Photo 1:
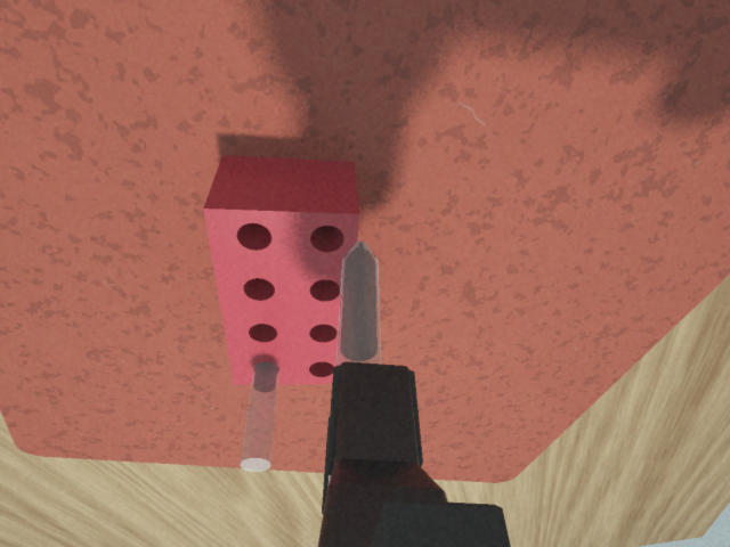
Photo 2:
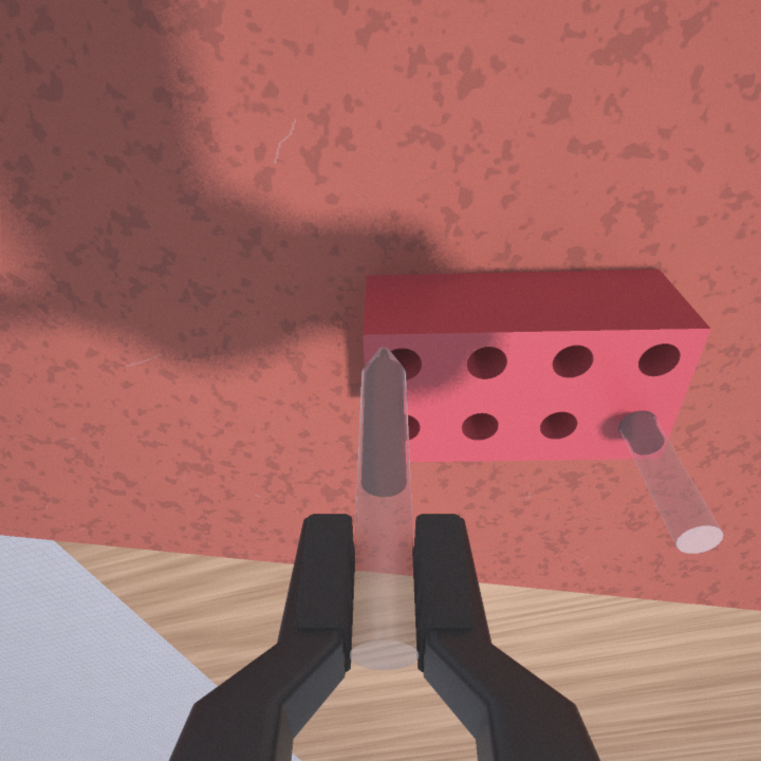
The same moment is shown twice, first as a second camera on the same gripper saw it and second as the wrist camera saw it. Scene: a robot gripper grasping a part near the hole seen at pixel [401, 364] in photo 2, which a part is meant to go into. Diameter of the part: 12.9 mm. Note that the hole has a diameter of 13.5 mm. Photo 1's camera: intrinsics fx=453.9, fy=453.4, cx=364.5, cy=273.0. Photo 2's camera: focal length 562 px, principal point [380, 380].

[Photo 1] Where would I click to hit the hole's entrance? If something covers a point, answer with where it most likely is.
[327, 239]
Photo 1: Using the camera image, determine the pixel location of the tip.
[360, 243]
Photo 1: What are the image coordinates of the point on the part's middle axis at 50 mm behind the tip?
[358, 346]
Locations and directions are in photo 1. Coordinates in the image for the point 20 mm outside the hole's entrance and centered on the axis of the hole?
[327, 272]
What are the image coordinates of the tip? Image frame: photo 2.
[383, 350]
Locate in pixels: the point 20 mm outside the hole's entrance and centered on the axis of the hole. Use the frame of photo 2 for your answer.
[403, 402]
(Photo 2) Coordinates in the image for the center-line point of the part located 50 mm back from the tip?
[383, 479]
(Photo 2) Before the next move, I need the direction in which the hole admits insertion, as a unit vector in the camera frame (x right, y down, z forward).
[0.01, -0.60, 0.80]
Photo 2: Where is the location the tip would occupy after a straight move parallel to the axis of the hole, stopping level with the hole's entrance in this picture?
[383, 333]
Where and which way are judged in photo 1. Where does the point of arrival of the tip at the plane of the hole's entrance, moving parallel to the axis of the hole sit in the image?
[359, 228]
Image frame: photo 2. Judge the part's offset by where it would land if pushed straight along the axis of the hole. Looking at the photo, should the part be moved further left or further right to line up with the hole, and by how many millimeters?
Further right, 5.7 mm
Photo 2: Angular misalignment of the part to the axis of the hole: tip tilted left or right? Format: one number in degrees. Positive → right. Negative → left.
0
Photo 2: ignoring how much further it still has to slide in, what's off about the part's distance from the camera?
it's too close
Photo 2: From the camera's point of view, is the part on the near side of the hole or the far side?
The near side.
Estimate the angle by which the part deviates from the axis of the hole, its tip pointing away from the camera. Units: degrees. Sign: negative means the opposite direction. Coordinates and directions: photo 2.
-4
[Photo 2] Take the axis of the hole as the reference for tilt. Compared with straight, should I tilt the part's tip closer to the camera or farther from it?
Farther from the camera.
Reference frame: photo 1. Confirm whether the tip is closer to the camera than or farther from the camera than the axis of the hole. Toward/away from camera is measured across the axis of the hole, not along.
Closer
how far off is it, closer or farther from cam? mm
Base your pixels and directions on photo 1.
closer, 4.5 mm
